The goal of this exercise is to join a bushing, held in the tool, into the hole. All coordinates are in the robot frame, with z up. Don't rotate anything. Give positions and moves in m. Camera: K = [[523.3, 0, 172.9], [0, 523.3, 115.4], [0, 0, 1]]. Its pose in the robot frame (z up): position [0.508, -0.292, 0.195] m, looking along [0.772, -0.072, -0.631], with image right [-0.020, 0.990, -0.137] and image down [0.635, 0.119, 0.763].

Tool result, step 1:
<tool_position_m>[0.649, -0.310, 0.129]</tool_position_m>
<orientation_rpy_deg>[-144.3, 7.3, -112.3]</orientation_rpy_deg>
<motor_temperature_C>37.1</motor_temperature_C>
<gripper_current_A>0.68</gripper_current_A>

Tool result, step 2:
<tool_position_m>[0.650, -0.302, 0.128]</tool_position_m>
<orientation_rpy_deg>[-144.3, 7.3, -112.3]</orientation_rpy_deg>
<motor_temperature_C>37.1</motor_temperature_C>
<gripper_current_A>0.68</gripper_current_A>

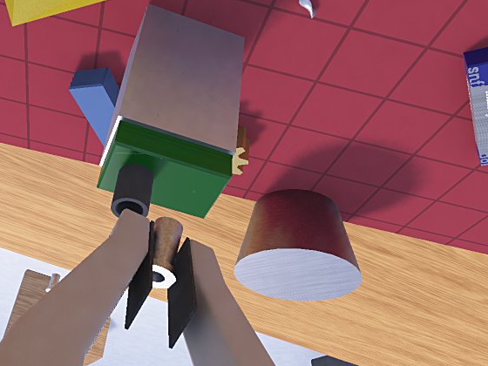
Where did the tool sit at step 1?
[0.649, -0.310, 0.129]
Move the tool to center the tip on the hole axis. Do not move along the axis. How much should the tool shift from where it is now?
[0.028, -0.016, 0.005]
